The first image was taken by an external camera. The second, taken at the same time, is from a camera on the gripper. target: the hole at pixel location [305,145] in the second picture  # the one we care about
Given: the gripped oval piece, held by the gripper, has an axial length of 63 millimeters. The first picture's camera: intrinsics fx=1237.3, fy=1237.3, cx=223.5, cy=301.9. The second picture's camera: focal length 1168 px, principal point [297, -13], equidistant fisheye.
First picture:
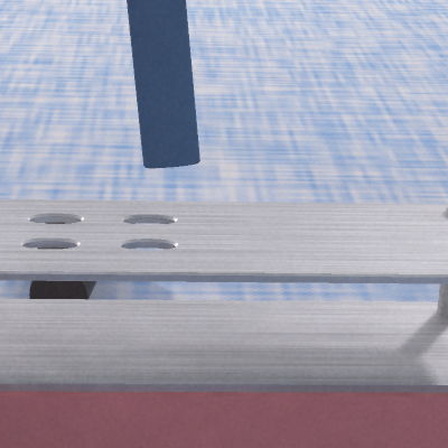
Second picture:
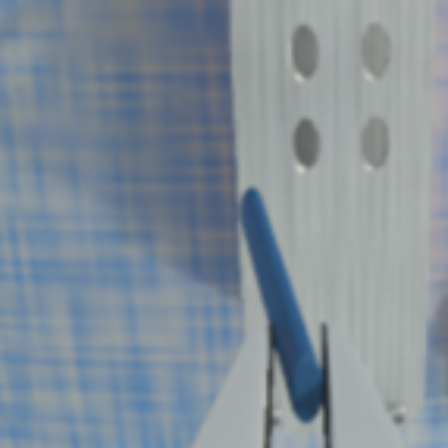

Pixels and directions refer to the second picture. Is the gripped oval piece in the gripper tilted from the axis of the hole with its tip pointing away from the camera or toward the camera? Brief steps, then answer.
If it were straight, the gripped oval piece would be seen about 28° from end-on
It's seen about 22° from end-on
Its tail end leans 28 - 22 = 6° toward the camera, so its tip points away from the camera
Answer: Away
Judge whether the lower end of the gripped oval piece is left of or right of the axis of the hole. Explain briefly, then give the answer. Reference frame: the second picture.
Tip at [252, 212], hole at [305, 145]
Gap along the axis ≈ 19.2 mm
Pushed straight in, it lands at [256, 165]
Its miss has a component of 47.6 px left
Scale that way ≈ 5.25 px/mm
Offset = 47.6 / 5.25 = 9.1 mm
Answer: Left
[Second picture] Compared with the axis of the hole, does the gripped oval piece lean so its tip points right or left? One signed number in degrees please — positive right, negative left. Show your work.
Tip at [252, 212]
50 mm back along its center line: [292, 343]
If it were straight, that would be at [235, 378]
The difference has a component of 54.8 px right
At about 7.28 px/mm, that's 54.8 / 7.28 = 7.5 mm
Its tail end leans asin(7.5 / 50) = 9° that way, so its tip points left
Answer: -9
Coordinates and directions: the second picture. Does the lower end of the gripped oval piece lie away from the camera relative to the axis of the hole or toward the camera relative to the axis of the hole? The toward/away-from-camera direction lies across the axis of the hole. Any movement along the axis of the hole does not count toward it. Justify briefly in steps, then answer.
The second picture: tip at [252, 212], hole at [305, 145]
The first picture: tip at [172, 165], hole at [148, 244]
Let g be the gap along the axis, d the offset away from the second picture's camera, and s the offset to the right in the second picture
s ≈ -9.1 mm
In the second picture it looks 12.1 mm out along the axis: 0.41 g + 0.91 d + 0.04 s = 12.1
In the first picture it looks 14.1 mm out along the axis: 0.92 g - 0.03 d + 0.38 s = 14.1
Solving: g = 19.2 mm, d = 5.0 mm
Answer: Away
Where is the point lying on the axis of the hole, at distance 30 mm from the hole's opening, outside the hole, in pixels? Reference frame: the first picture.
[148, 91]
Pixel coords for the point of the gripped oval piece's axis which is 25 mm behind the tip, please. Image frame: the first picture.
[158, 22]
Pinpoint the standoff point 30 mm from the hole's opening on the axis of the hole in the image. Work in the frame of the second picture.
[304, 219]
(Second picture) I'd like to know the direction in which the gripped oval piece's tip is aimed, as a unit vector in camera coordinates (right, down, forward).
[-0.15, -0.18, 0.97]
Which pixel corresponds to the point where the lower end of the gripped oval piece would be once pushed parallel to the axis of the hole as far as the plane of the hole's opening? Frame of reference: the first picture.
[170, 264]
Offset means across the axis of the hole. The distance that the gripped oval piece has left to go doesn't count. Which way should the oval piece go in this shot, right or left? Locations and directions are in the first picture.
It should go left.
